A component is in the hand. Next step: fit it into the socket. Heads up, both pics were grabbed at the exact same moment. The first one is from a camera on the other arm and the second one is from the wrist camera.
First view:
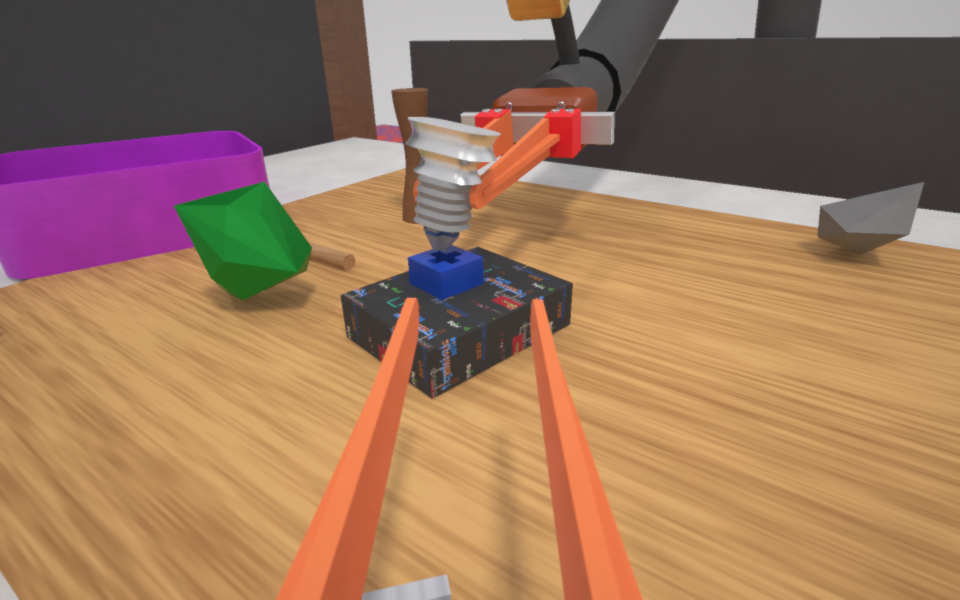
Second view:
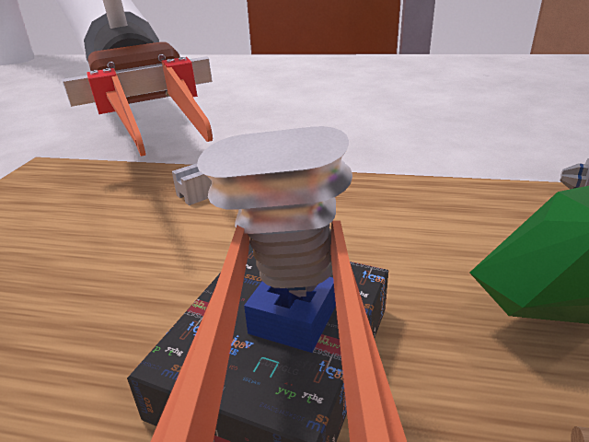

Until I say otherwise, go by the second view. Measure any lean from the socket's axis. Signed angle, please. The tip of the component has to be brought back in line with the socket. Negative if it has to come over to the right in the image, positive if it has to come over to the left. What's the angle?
7°
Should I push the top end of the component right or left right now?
Right
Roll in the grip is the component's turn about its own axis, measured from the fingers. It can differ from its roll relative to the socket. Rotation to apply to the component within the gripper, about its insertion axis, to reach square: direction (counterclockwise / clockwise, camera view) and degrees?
counterclockwise, 4°
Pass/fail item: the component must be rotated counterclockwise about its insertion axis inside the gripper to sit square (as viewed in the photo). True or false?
True
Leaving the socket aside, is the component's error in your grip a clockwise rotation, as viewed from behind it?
Yes
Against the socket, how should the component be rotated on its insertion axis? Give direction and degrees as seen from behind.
Clockwise 17°
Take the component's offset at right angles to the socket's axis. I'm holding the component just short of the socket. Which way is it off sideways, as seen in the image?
Right.
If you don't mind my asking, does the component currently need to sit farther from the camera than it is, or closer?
farther
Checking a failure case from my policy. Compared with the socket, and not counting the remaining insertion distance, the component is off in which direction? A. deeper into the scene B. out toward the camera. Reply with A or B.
B
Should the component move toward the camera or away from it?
away
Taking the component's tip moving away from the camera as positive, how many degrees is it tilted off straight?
6°
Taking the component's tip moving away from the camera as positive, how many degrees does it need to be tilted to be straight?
-6°
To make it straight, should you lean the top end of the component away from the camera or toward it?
away
